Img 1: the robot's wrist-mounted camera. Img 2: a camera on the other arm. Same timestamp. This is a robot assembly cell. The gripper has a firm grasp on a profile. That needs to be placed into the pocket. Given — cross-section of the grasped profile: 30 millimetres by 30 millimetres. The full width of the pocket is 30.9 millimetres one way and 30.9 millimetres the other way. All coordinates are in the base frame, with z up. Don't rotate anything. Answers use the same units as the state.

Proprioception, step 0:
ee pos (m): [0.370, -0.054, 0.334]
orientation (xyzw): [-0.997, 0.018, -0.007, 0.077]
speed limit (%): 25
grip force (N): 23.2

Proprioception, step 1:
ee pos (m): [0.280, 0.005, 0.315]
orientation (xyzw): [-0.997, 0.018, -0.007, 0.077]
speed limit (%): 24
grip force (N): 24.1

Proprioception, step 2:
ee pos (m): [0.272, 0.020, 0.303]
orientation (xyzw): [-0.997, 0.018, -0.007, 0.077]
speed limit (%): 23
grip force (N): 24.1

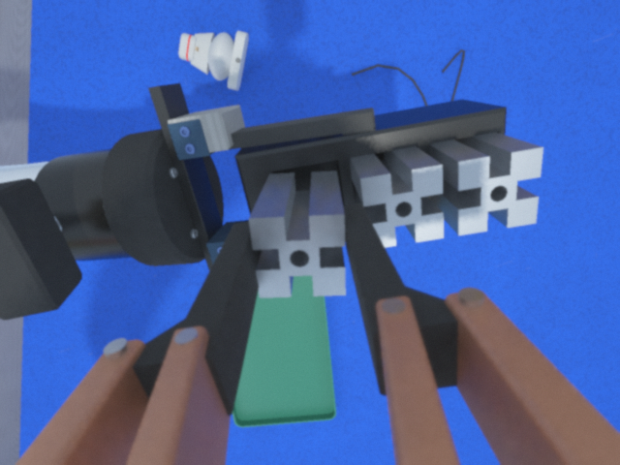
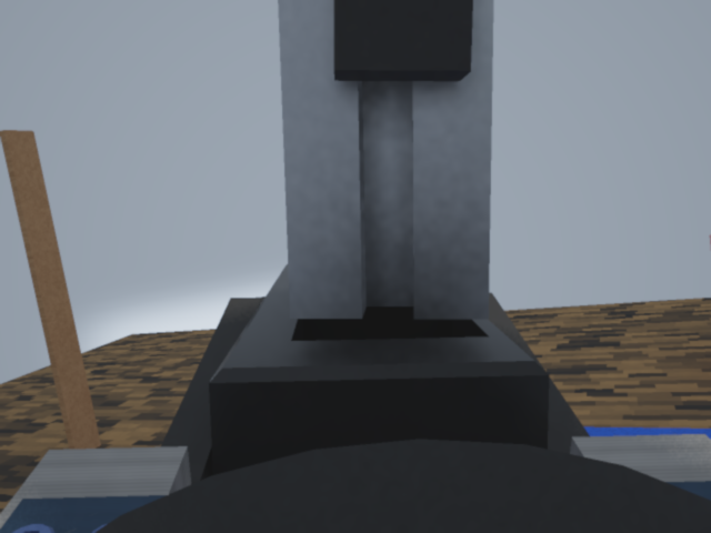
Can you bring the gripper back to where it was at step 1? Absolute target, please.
[0.280, 0.005, 0.315]
